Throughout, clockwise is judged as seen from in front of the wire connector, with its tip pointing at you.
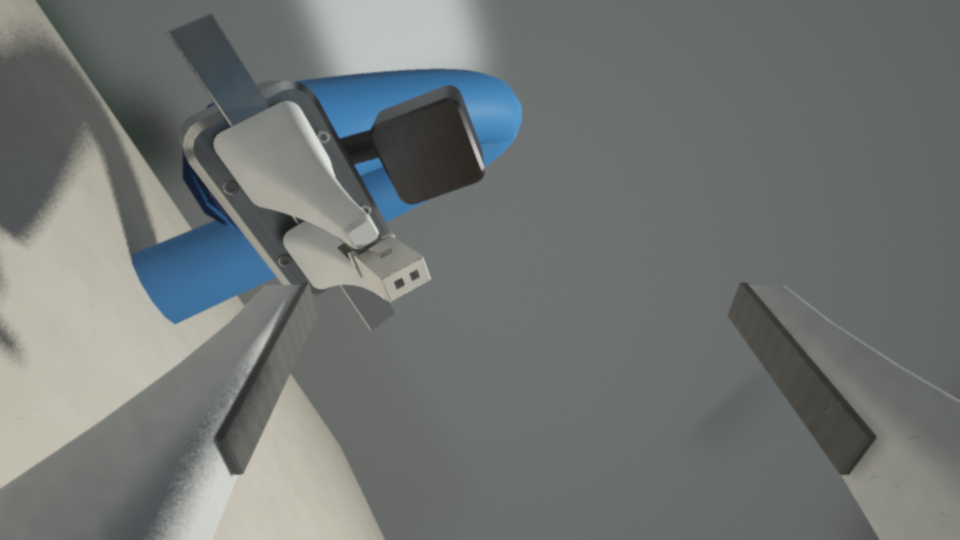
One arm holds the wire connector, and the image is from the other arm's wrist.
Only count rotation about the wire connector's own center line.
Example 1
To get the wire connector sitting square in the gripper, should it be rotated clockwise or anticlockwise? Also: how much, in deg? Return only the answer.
anticlockwise, 7 deg
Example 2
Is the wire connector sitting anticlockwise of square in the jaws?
no
